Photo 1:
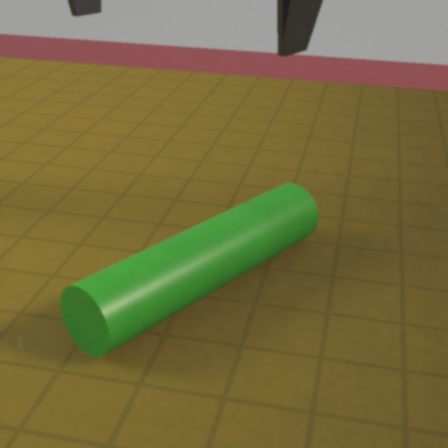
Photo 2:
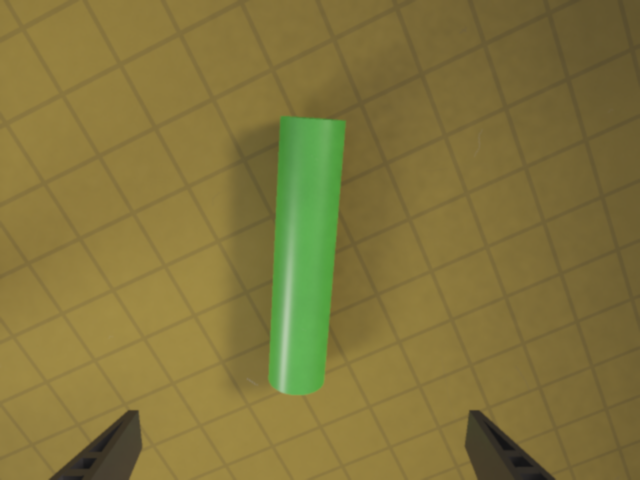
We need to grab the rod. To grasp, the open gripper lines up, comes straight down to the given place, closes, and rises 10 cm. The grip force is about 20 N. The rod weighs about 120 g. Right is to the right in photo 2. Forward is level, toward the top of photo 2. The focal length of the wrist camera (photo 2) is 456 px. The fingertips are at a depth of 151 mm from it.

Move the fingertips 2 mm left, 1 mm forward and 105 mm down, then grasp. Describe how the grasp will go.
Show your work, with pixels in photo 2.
Open fingertips: (204, 297) and (400, 298)
Their height above the table: 28 mm
Way in: clear.
The fingers overlap it by 6 mm from their tips.
They meet a corner or a slope.
That's too steep for friction to hold.
Answer: It slips out of the fingers as they lift.
